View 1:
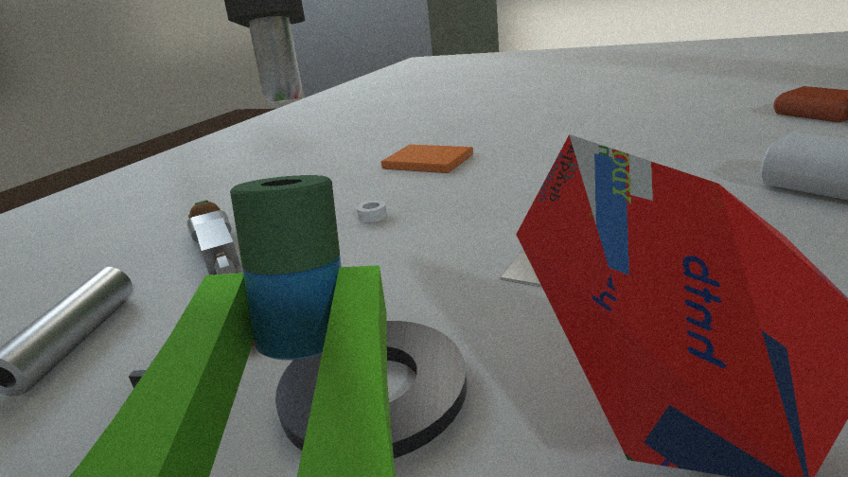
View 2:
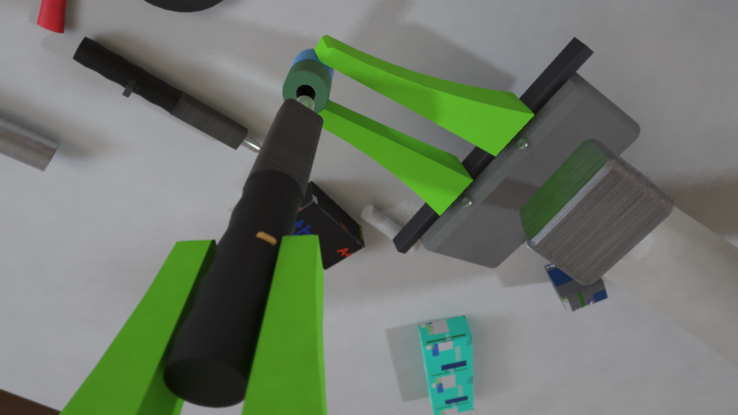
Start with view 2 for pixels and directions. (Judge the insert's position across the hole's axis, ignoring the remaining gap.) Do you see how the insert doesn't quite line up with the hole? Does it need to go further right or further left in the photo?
It needs to go further left.

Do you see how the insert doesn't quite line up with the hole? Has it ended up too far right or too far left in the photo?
It's ended up too far right.

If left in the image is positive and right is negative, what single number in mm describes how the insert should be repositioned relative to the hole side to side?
+0.7 mm

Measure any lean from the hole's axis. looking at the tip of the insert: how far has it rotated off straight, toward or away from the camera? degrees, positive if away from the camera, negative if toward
-4°

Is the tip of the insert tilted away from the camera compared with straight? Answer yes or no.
no

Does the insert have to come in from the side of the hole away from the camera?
No

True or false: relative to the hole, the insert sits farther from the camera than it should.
False
